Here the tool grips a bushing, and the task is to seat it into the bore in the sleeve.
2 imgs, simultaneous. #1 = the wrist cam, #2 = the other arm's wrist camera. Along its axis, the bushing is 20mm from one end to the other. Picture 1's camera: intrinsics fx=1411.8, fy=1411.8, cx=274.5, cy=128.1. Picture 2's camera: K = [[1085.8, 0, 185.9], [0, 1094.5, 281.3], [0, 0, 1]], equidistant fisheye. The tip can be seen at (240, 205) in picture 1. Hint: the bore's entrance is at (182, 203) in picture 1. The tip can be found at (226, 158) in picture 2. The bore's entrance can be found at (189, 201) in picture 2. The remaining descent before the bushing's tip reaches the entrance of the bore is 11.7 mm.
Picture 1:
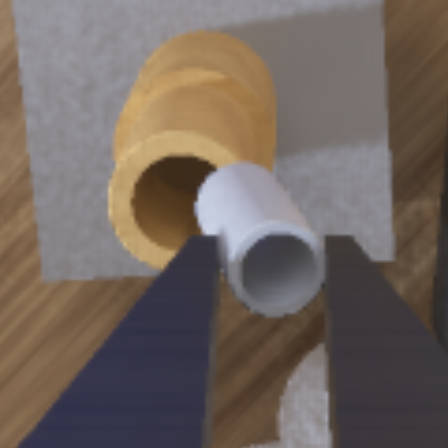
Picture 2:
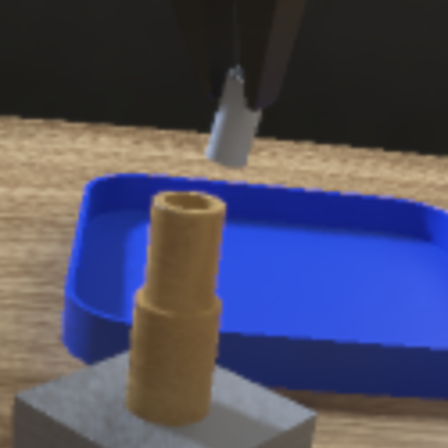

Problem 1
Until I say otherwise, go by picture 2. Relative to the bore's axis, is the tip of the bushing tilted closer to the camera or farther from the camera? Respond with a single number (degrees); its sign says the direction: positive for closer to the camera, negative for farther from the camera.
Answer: -7
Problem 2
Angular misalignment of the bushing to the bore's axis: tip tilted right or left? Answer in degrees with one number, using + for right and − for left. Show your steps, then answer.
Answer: Tip at (226, 158)
10 mm back along its center line: (237, 118)
If it were straight, that would be at (231, 115)
The difference has a component of 6.5 px right
At about 4.5 px/mm, that's 6.5 / 4.5 = 1.4 mm
Its rear end leans asin(1.4 / 10) = 8° that way, so its tip points left
Answer: -8
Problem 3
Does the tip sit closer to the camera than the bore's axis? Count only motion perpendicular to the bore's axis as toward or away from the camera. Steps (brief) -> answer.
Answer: Picture 2: tip at (226, 158), bore at (189, 201)
Picture 1: tip at (240, 205), bore at (182, 203)
Let g be the gap along the axis, d the offset away from picture 2's camera, and s the offset to the right in picture 2
s ≈ 7.3 mm
In picture 2 it looks 10.4 mm out along the axis: 0.95 g + 0.3 d = 10.4
In picture 1 it looks 6.0 mm across the axis (right is positive): -0.82 d + 0.58 s = 6.0
Solving: g = 11.6 mm, d = -2.2 mm
Answer: yes
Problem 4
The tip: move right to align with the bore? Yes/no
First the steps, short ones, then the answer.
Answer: Tip at (226, 158), bore at (189, 201)
Gap along the axis ≈ 11.7 mm
Pushed straight in, it lands at (220, 208)
Its miss has a component of 32.0 px right
Scale that way ≈ 4.36 px/mm
Offset = 32.0 / 4.36 = 7.3 mm
Answer: no
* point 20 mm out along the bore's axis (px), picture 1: (169, 262)
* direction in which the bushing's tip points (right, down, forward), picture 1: [-0.19, -0.23, 0.95]
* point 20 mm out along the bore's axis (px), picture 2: (198, 116)
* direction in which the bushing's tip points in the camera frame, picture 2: [-0.24, 0.84, 0.48]
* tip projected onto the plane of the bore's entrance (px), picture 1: (243, 175)
